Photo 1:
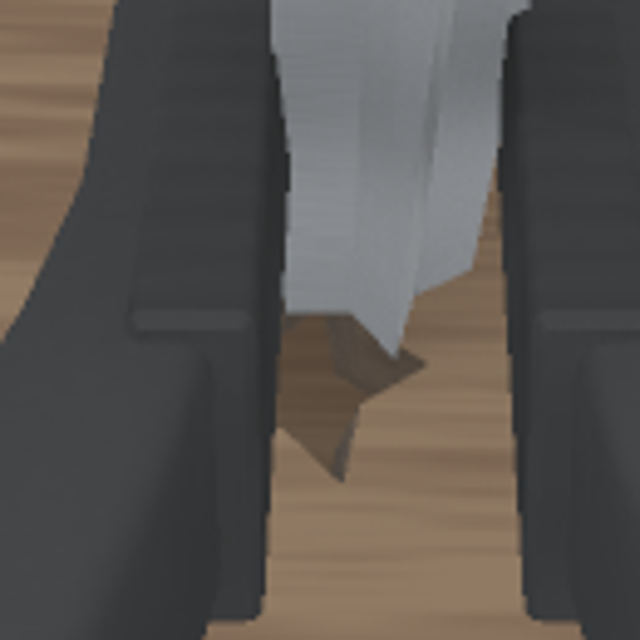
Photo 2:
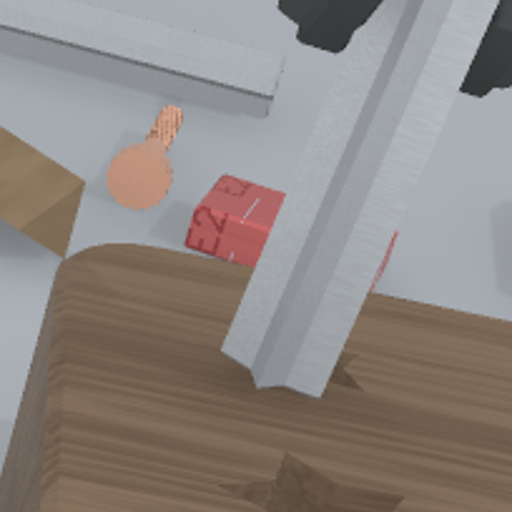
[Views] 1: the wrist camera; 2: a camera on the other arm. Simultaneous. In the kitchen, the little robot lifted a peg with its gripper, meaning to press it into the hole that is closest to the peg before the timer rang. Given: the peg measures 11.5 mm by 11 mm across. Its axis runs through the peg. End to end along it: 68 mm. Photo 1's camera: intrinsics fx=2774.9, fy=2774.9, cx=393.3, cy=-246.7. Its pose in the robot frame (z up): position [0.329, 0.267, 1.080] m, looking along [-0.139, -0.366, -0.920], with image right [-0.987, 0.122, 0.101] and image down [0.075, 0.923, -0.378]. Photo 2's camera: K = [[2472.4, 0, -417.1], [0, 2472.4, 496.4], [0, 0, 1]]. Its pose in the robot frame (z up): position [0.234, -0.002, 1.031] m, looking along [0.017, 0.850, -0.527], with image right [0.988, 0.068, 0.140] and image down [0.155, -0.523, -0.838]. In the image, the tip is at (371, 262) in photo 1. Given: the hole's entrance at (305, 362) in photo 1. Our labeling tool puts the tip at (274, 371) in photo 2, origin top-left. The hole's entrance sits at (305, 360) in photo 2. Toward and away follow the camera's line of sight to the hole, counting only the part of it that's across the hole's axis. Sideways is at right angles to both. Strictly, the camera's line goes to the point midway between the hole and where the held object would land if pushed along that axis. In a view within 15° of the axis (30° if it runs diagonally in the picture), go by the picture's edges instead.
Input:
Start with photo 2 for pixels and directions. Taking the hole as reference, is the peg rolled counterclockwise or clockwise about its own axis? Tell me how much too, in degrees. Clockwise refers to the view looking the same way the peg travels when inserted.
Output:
Clockwise, 5°
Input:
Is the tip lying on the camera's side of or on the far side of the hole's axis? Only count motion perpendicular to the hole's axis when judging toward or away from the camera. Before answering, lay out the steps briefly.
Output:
Tip at (274, 371), hole at (305, 360)
Gap along the axis ≈ 0.8 mm
Pushed straight in, it lands at (272, 378)
Its miss has a component of 26.1 px towards the camera
Scale that way ≈ 4.0 px/mm
Offset = 26.1 / 4.0 = 6.5 mm
Answer: Camera's side
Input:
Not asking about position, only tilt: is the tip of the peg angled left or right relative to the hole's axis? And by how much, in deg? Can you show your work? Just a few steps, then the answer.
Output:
Tip at (274, 371)
30 mm back along its center line: (383, 120)
If it were straight, that would be at (360, 112)
The difference has a component of 24.5 px right
At about 10.33 px/mm, that's 24.5 / 10.33 = 2.4 mm
Its top leans asin(2.4 / 30) = 5° that way, so its tip points left
Answer: Left, 5°
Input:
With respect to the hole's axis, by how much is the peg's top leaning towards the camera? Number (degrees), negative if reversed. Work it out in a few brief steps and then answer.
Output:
Tip at (274, 371)
30 mm back along its center line: (383, 120)
If it were straight, that would be at (360, 112)
The difference has a component of 1.0 px towards the camera
At about 3.43 px/mm, that's 1.0 / 3.43 = 0.3 mm
Its top leans asin(0.3 / 30) = 1° that way, so its tip points away from the camera
Answer: 1
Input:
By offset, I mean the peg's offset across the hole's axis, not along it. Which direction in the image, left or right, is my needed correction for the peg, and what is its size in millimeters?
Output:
Right, 2.7 mm
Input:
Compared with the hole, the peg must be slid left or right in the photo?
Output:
Right
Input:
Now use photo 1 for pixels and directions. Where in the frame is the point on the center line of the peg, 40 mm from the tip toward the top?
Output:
(386, 63)
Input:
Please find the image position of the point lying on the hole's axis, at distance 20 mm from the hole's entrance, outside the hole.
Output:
(331, 295)
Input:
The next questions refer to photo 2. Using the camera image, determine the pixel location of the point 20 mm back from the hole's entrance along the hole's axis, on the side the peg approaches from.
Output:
(361, 194)
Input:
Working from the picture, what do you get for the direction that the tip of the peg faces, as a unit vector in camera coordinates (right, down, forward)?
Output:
[-0.21, 0.81, 0.55]
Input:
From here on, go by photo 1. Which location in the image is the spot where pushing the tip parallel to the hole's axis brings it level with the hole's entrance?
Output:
(370, 265)
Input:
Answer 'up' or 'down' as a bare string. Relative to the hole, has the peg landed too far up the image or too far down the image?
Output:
up
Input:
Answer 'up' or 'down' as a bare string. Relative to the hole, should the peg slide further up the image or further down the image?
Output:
down
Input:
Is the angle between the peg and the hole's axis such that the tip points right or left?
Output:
Right
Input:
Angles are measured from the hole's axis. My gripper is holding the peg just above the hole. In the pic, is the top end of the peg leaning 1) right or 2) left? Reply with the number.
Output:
2
